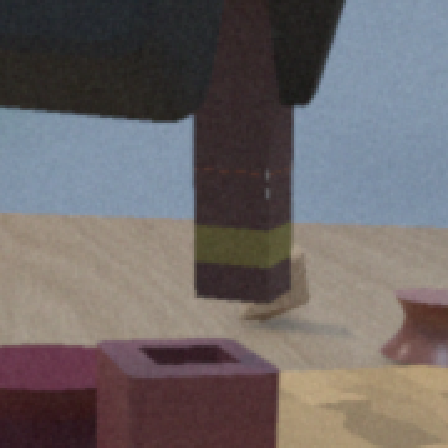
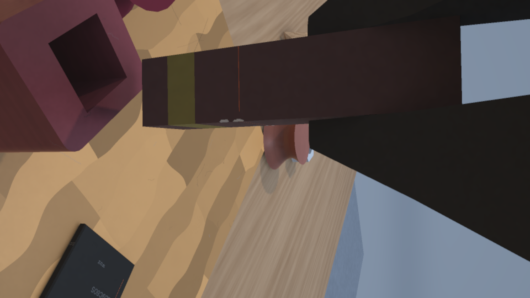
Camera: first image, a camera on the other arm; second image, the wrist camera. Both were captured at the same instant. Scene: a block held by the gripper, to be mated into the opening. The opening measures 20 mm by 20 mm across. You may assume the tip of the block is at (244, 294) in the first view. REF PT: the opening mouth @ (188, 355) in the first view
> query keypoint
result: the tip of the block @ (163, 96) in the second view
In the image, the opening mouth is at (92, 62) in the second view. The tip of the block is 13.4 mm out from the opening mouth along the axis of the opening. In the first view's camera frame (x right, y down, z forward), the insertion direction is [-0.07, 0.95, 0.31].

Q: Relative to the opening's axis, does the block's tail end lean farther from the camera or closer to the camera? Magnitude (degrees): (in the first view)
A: Closer, 2.6°
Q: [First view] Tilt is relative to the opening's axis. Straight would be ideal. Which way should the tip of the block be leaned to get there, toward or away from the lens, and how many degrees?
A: Toward the lens, 2.6°
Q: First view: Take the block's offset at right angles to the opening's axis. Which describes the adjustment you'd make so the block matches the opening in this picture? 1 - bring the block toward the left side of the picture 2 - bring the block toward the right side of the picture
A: 1
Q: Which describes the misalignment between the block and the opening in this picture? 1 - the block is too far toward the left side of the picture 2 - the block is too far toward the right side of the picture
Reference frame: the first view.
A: 2
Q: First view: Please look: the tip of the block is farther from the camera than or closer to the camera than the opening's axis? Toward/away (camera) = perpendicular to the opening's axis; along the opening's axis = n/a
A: Farther
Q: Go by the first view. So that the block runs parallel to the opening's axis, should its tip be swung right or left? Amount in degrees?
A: Left, 1.3°
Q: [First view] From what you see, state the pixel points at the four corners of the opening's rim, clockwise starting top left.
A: (136, 347), (217, 345), (242, 362), (158, 365)
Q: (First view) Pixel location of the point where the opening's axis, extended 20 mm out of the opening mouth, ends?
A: (189, 269)
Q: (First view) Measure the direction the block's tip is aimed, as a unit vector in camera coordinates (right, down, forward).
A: [-0.05, 0.93, 0.35]
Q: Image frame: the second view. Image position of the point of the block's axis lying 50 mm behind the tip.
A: (331, 81)
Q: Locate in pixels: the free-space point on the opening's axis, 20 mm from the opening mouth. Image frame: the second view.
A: (152, 55)
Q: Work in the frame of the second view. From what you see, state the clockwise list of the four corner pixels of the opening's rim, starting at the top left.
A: (48, 43), (96, 13), (127, 77), (87, 113)
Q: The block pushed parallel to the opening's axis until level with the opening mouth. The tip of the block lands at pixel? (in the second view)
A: (126, 99)
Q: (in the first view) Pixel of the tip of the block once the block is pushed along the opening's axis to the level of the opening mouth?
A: (242, 348)
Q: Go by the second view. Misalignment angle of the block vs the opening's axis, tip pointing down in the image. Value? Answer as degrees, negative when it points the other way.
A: +0.9
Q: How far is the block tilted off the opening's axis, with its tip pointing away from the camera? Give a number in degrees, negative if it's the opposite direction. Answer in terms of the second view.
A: +2.8
